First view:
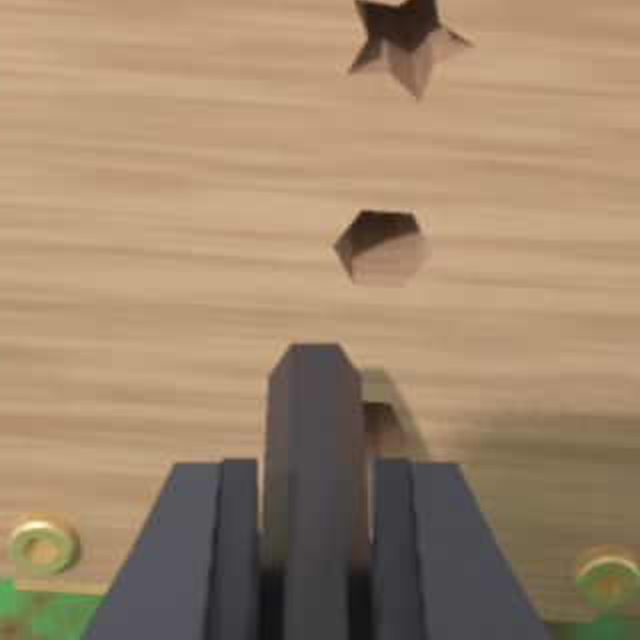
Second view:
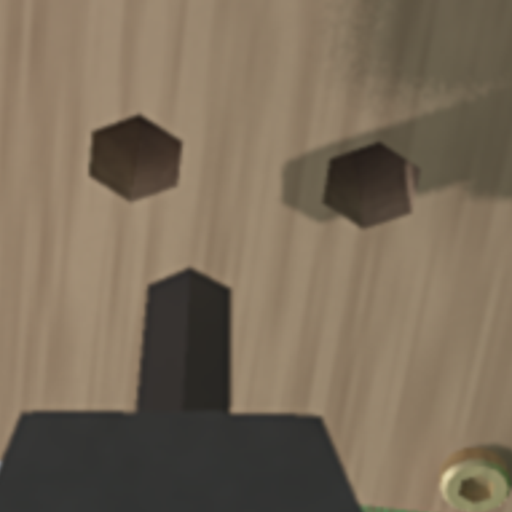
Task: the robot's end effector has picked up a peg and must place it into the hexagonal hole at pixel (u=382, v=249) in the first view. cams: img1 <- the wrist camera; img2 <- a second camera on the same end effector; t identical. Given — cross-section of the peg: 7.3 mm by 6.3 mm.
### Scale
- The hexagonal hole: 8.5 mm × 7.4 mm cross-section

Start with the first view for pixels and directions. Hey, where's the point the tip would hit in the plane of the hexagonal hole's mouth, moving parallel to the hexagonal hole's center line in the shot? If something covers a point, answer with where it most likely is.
(314, 300)

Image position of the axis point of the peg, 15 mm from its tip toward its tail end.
(315, 508)

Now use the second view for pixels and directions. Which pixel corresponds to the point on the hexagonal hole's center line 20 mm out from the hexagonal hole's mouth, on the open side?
(111, 317)

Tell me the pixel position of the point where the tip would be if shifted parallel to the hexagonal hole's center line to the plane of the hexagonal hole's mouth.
(195, 222)

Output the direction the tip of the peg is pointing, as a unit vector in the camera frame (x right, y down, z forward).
[0.05, -0.41, 0.91]

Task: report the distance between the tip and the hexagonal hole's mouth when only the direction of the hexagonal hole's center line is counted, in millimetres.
11

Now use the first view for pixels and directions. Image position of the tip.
(314, 375)

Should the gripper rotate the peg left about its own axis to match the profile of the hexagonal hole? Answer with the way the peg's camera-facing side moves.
no

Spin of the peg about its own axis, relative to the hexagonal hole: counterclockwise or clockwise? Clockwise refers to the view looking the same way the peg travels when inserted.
counterclockwise

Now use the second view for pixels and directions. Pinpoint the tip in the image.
(189, 305)

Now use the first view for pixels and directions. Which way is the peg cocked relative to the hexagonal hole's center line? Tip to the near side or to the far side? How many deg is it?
0.8 deg to the near side

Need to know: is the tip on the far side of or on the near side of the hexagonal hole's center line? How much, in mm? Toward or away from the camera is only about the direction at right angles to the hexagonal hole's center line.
5 mm to the far side

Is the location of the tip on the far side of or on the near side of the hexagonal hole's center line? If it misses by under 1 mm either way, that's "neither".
far side

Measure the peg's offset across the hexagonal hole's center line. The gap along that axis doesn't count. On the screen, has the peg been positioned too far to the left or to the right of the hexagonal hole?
It has been positioned too far to the left.

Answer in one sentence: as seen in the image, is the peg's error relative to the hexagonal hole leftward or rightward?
Its error is leftward.

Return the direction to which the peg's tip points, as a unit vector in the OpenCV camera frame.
[0.00, -0.37, 0.93]

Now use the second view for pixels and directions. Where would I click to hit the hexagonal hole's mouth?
(135, 158)

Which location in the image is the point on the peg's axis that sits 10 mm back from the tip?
(184, 397)
